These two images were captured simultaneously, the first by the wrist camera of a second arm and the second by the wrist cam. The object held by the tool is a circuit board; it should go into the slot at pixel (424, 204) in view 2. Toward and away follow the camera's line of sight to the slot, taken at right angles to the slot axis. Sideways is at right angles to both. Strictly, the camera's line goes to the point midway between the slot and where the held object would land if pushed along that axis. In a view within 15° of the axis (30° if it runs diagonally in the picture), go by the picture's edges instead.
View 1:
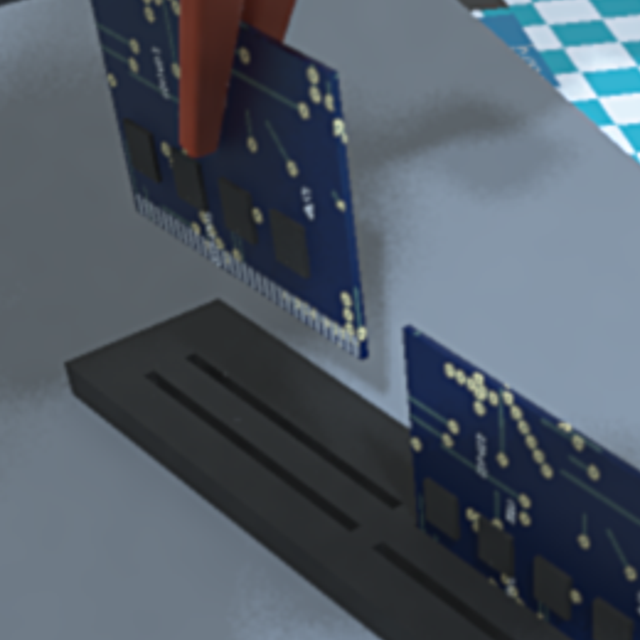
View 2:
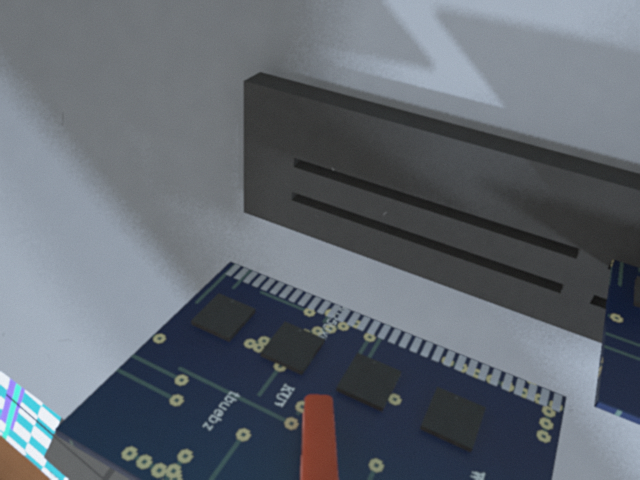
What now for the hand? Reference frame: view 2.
Move the circuit board 5.6 mm left and 5.0 mm towards the camera. Then slide it straight in.
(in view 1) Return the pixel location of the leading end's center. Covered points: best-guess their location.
(246, 281)
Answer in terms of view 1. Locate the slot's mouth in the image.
(288, 426)
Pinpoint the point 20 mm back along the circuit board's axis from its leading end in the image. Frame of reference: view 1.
(226, 165)
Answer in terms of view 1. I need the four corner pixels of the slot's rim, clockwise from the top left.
(184, 358), (195, 353), (402, 502), (391, 508)
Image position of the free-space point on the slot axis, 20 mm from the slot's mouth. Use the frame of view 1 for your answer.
(274, 331)
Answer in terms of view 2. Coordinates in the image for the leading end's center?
(381, 324)
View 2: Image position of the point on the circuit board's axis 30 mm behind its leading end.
(304, 453)
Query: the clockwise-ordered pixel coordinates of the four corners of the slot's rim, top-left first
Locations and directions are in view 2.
(295, 158), (579, 248), (575, 258), (294, 167)
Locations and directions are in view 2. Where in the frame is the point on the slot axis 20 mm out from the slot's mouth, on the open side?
(392, 250)
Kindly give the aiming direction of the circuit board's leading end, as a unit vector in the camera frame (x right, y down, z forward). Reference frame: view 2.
[0.45, -0.52, 0.72]
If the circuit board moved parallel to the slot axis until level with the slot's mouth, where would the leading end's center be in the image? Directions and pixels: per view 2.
(435, 233)
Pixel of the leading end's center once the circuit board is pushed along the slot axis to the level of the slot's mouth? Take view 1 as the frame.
(273, 449)
